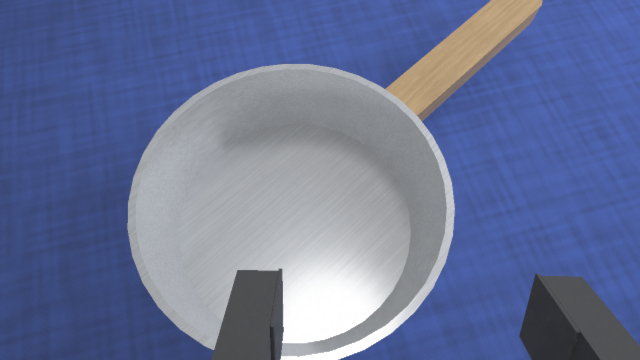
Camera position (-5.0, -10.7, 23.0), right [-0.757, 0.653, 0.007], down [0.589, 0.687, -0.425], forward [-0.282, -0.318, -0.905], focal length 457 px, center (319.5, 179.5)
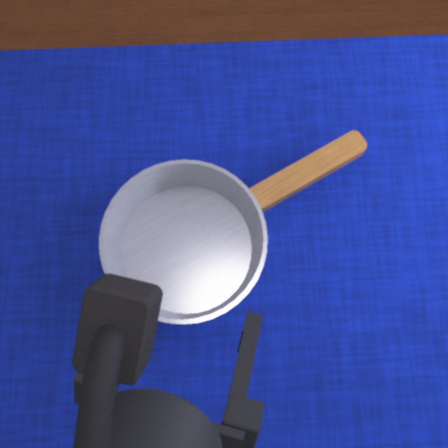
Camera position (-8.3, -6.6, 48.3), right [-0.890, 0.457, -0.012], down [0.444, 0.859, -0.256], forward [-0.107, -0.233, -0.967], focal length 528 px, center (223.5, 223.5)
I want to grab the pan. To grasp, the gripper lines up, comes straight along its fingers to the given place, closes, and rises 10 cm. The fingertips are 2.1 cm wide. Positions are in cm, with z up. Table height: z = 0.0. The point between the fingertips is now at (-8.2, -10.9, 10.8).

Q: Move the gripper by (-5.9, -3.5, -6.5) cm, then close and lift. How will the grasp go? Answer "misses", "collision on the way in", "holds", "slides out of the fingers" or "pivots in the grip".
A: pivots in the grip

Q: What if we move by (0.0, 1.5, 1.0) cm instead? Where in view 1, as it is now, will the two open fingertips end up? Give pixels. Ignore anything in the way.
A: (321, 343) and (597, 348)

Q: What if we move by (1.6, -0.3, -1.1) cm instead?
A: (234, 336) and (465, 341)

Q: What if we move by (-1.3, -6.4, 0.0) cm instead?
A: (187, 118) and (390, 122)

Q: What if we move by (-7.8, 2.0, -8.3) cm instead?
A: (453, 254) and (592, 257)

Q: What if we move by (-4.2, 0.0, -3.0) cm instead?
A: (383, 236) and (566, 240)

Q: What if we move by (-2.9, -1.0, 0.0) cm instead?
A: (339, 208) and (562, 212)

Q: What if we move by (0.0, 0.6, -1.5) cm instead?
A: (300, 327) and (521, 332)
